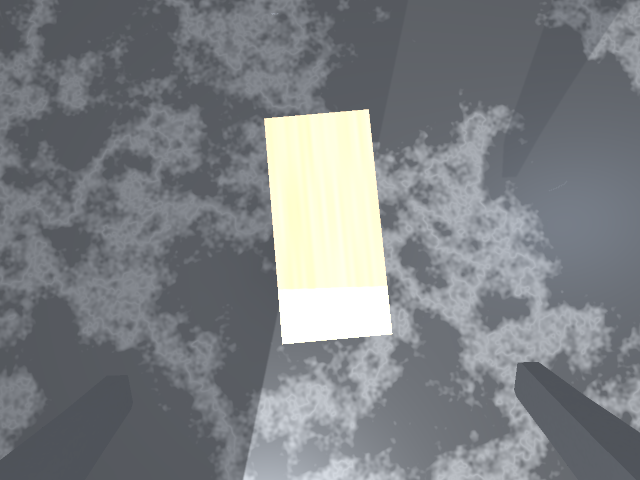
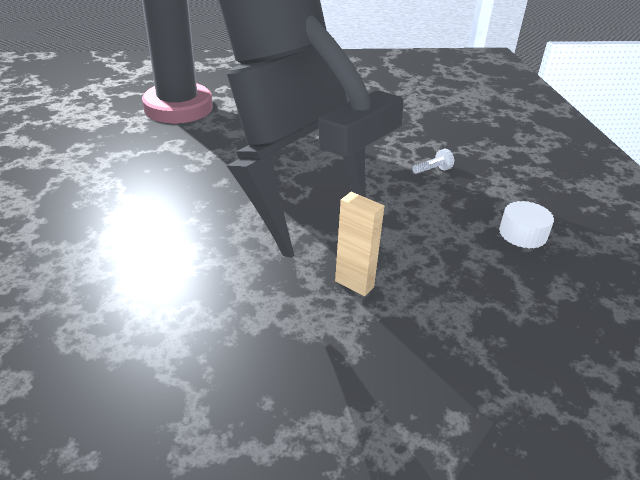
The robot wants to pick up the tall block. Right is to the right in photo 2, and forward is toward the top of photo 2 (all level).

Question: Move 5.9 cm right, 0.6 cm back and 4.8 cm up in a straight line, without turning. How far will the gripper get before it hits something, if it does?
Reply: All the way
